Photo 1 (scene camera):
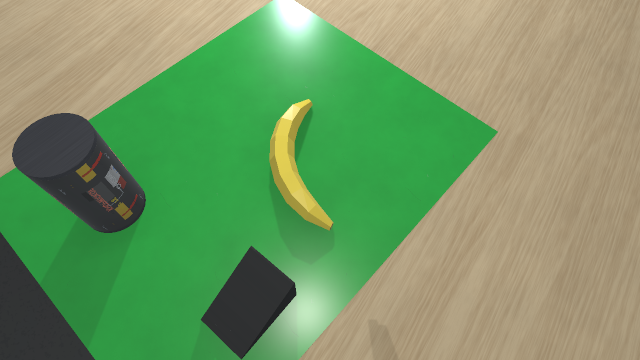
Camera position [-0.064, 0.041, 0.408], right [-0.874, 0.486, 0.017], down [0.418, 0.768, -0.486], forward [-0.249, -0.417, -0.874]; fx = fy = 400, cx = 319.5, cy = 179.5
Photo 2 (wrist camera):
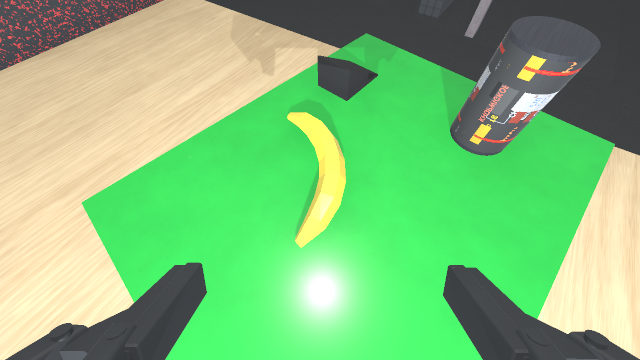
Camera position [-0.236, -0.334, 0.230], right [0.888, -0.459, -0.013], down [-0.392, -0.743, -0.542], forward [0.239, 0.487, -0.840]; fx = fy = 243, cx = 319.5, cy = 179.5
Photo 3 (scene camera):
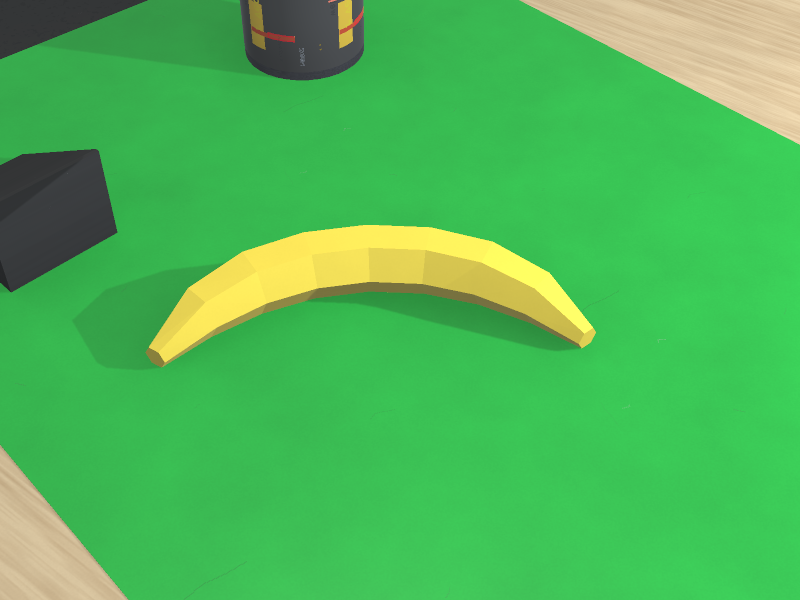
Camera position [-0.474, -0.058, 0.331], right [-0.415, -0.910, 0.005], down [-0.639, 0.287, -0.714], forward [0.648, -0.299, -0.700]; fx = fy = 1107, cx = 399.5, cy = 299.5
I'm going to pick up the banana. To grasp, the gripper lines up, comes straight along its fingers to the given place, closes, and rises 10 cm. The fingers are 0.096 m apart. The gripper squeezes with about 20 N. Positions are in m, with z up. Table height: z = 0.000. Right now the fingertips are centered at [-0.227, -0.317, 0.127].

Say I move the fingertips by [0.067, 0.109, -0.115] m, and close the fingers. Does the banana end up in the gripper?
Yes

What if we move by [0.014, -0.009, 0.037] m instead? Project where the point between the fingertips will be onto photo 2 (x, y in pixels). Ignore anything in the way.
[386, 258]

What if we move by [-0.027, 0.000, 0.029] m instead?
[235, 307]

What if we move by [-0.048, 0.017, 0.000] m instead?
[192, 298]
